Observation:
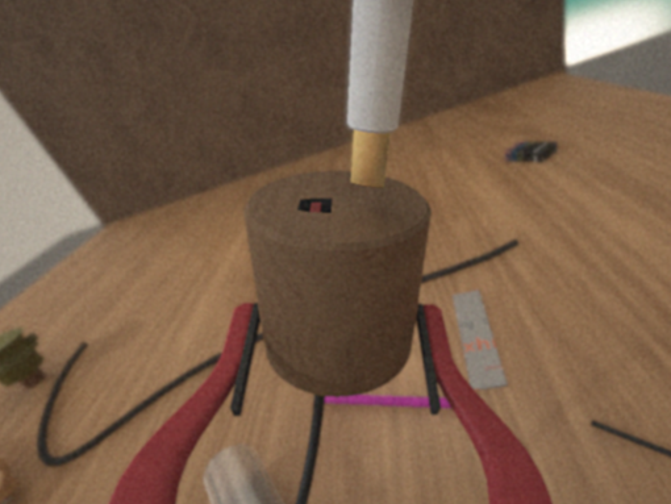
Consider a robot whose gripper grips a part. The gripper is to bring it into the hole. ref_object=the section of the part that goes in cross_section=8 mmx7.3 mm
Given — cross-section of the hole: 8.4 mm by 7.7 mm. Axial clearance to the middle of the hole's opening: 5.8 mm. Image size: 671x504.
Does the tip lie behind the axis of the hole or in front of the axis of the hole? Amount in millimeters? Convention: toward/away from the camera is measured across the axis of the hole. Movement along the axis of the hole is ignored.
0 mm
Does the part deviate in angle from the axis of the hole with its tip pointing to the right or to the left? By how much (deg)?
left, 2.4°
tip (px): (368, 180)
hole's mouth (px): (315, 205)
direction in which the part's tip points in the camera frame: [-0.07, 0.82, 0.57]
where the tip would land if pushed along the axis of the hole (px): (367, 204)
